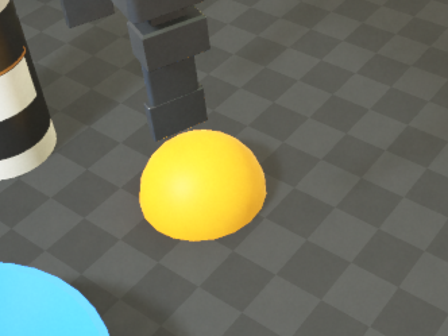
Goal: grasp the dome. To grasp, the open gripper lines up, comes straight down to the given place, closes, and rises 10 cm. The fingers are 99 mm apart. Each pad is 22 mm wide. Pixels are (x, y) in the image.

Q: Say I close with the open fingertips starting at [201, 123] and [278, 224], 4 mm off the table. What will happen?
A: It's held firmly, and lifts cleanly.
